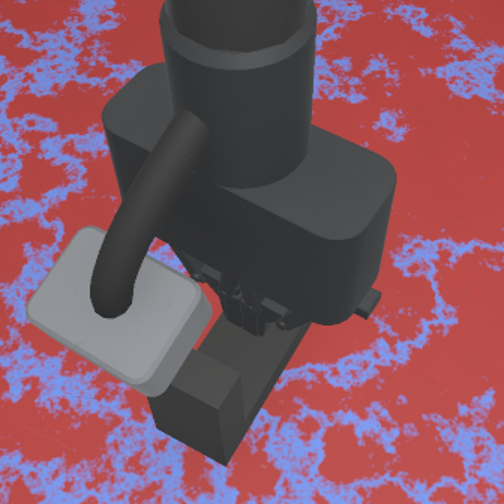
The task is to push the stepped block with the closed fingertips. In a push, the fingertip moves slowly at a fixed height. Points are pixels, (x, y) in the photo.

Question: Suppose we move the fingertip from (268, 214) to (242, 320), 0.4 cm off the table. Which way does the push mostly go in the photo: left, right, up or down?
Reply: down

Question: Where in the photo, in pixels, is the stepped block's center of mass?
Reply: (221, 376)

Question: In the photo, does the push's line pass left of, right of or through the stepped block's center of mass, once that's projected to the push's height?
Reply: Through it

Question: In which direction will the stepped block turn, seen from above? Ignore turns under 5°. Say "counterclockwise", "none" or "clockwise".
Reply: none
